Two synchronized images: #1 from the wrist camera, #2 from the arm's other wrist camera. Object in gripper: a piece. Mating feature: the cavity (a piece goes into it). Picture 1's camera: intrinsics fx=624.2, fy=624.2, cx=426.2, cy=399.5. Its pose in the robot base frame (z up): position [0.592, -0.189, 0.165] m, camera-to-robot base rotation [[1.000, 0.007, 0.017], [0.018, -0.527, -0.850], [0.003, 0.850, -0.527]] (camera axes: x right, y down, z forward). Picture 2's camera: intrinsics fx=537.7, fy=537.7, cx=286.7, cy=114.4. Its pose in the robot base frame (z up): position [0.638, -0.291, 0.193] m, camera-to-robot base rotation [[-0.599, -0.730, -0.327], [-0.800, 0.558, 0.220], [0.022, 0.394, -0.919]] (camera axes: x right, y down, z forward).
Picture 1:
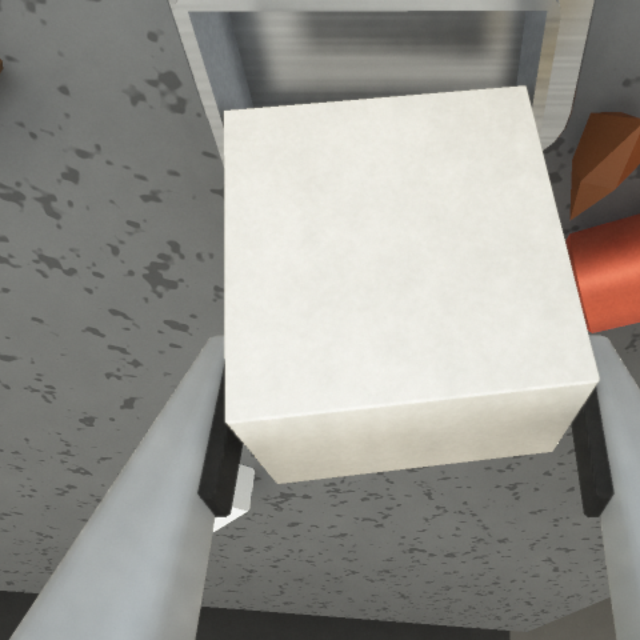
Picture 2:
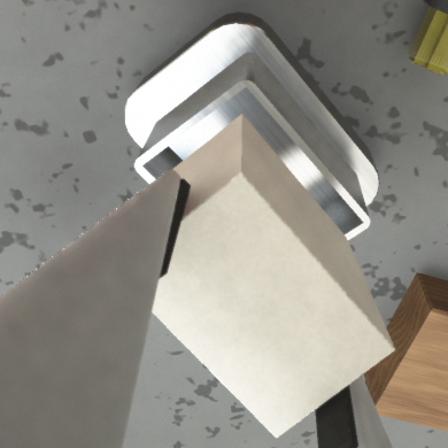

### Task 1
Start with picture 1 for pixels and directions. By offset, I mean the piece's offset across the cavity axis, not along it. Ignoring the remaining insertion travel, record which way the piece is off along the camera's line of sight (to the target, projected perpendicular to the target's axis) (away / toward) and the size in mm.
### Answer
Away, 0.7 mm
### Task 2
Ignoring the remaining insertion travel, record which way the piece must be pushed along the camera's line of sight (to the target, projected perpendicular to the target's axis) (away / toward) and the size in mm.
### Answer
Toward, 0.7 mm
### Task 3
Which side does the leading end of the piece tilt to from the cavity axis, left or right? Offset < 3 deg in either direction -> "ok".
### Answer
left
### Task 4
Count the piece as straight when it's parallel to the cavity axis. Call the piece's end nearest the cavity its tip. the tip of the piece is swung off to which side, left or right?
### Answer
left
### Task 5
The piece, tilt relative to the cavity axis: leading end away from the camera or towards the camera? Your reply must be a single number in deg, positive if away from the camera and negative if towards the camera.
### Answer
-9
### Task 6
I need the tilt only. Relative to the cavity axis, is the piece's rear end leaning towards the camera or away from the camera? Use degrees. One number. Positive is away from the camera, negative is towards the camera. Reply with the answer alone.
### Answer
9
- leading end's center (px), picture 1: (382, 165)
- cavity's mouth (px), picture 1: (376, 123)
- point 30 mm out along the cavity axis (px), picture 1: (366, 274)
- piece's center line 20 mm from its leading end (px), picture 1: (397, 285)
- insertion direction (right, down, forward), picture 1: [0.00, -0.85, 0.53]
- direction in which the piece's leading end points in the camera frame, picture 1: [-0.12, -0.92, 0.37]
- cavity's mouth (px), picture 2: (256, 195)
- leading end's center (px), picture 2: (254, 209)
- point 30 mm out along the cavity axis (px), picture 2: (251, 279)
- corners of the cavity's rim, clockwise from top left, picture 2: (141, 165), (246, 86), (364, 222), (264, 286)
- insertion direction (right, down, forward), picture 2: [-0.02, -0.39, 0.92]
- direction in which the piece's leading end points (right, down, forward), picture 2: [-0.08, -0.20, 0.98]
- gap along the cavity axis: 8.4 mm
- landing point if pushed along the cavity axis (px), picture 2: (255, 189)
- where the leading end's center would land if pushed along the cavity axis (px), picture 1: (384, 128)
